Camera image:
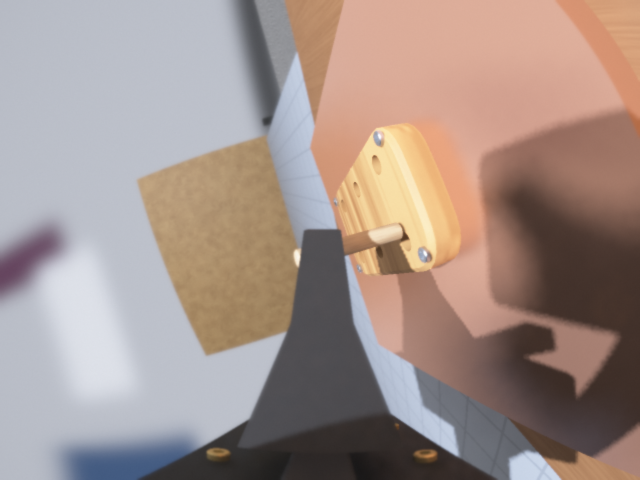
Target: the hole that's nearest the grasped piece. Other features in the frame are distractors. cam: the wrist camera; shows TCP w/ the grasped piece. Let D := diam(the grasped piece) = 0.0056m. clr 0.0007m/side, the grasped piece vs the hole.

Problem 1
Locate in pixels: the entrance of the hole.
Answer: (405, 241)

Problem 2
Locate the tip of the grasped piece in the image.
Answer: (398, 230)

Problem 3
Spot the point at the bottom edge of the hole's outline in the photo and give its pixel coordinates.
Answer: (409, 251)

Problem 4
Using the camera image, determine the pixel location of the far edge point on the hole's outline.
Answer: (401, 242)

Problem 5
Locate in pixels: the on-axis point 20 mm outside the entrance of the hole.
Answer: (348, 261)

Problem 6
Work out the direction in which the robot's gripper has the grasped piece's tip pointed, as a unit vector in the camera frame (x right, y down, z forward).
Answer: [0.93, -0.25, 0.28]

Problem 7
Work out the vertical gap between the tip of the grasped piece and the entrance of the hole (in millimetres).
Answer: 1 mm

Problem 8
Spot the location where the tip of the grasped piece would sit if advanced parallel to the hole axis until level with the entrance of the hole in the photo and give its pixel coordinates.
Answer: (402, 229)

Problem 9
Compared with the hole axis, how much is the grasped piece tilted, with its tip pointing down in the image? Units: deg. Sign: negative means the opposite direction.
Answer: 2

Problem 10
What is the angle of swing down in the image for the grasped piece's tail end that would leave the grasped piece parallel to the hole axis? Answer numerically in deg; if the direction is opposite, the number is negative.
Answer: 2

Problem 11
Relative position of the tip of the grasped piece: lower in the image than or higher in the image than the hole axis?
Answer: Higher

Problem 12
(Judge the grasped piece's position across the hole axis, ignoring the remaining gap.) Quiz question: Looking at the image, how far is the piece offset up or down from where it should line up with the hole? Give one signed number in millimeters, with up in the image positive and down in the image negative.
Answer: +4 mm

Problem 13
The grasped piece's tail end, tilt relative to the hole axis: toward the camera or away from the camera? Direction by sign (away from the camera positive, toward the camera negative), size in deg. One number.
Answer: -7

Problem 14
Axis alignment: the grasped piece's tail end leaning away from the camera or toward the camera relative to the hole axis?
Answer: Toward
